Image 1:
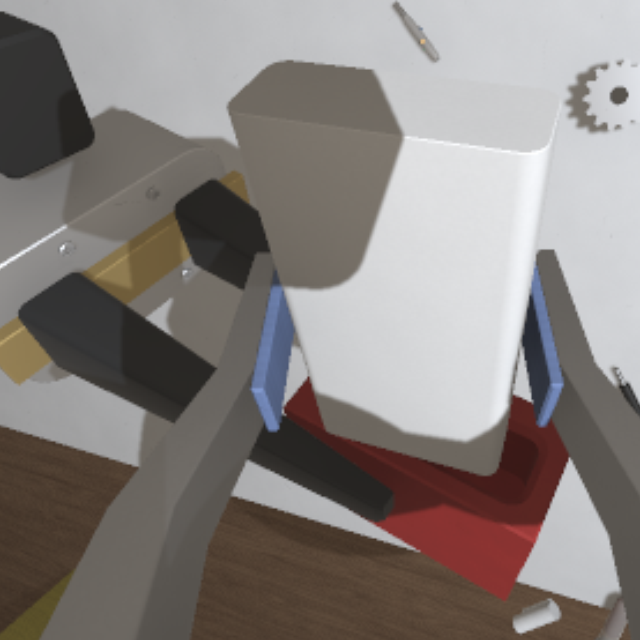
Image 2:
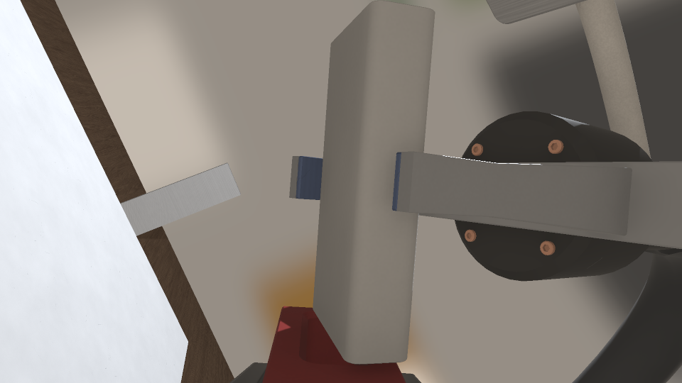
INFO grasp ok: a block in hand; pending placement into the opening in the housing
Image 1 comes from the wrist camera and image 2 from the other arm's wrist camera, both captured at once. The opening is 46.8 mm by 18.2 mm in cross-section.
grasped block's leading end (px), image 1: [415, 424]
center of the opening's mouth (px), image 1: [448, 429]
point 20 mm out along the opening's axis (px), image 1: [453, 389]
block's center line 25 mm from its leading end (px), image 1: [410, 367]
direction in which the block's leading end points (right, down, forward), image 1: [0.03, 0.68, 0.73]
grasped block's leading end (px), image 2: [353, 330]
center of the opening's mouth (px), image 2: [335, 333]
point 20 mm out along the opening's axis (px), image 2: [340, 270]
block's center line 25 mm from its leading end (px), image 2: [359, 248]
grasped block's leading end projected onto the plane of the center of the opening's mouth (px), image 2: [352, 342]
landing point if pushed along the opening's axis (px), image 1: [414, 431]
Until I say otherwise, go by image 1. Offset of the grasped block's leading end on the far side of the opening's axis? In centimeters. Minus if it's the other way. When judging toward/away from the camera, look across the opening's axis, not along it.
-0.12
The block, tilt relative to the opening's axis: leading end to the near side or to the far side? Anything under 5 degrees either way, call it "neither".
neither
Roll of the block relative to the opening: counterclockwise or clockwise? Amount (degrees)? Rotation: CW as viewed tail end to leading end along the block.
12 degrees counterclockwise
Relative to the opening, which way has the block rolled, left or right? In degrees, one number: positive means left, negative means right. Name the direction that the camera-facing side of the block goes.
-12
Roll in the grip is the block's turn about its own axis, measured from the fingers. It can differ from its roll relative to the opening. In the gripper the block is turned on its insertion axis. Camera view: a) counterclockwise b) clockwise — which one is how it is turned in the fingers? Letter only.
b
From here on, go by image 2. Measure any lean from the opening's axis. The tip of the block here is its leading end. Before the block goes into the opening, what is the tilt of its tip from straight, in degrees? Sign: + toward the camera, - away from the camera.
-3°
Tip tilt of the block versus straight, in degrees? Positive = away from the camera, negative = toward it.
+3°
